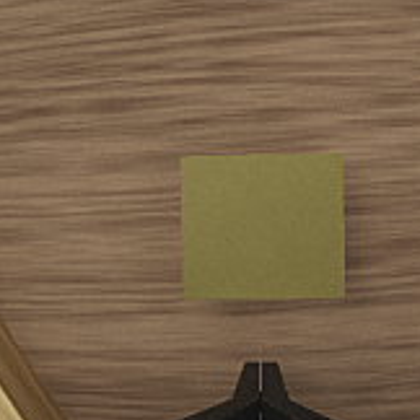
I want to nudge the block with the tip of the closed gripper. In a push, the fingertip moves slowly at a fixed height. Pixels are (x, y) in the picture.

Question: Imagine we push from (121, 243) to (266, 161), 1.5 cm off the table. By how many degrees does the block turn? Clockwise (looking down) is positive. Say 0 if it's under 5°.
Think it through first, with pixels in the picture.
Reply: In the picture, it goes mostly right.
The center of mass is at (263, 223).
The push's line passes above the center of mass.
Pushing right, above the center of mass, turns it clockwise.
Answer: 29
